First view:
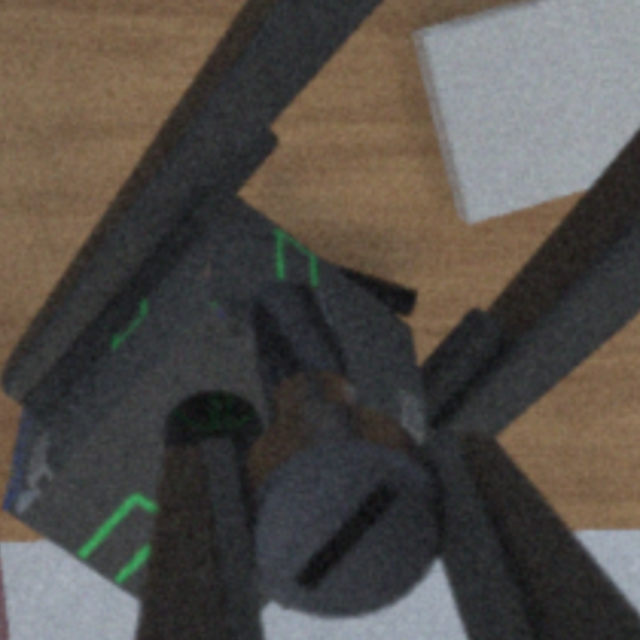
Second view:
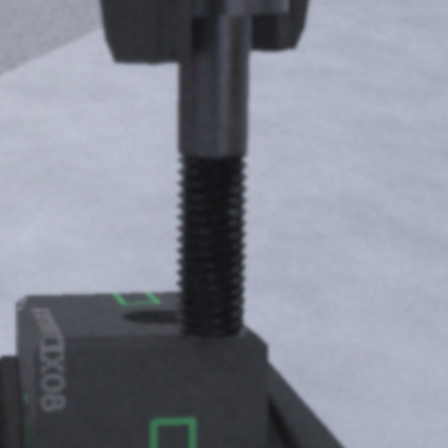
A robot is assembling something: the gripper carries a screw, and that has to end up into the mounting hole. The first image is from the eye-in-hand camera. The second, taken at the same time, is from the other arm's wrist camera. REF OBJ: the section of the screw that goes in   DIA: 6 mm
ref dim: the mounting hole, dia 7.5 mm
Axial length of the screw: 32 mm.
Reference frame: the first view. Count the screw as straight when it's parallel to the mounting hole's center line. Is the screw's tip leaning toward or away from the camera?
It's leaning away from the camera.
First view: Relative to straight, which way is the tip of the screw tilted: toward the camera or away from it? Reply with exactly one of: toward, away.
away
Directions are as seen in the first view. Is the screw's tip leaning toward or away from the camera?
It's leaning away from the camera.
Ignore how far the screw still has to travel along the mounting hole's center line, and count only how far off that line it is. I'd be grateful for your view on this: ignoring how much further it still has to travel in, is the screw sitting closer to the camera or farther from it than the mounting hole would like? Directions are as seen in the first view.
closer
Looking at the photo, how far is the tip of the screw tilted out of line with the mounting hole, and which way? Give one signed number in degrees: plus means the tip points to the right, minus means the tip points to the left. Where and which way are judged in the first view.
-5°
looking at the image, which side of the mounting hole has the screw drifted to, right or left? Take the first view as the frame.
right
